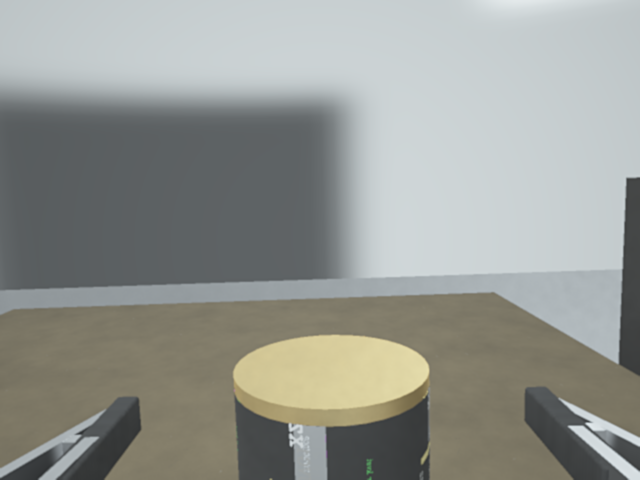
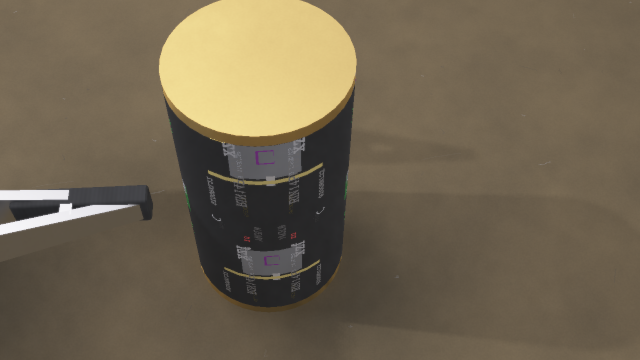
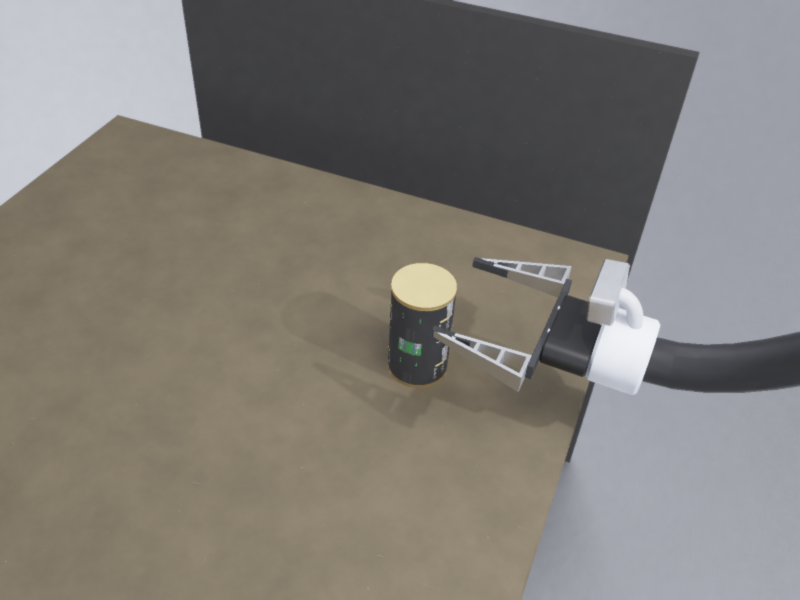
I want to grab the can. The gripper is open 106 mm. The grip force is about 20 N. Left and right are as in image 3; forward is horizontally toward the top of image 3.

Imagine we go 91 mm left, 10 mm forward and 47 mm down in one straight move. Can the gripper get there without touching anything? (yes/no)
no
